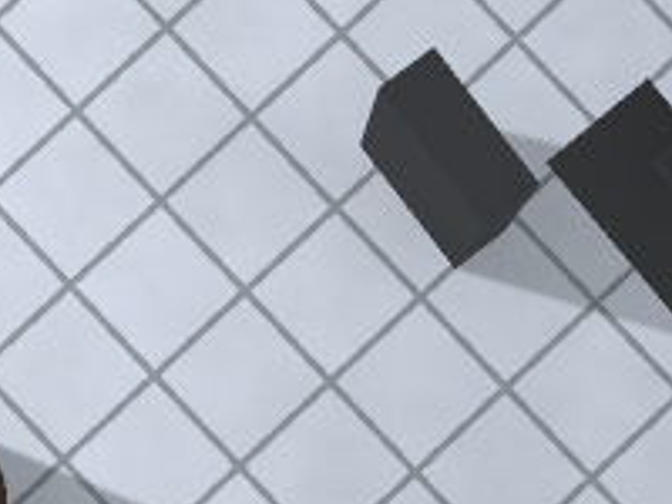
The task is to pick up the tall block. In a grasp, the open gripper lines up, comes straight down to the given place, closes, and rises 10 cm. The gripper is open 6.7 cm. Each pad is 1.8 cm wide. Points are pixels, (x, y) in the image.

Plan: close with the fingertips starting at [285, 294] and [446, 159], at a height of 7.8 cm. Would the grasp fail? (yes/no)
yes
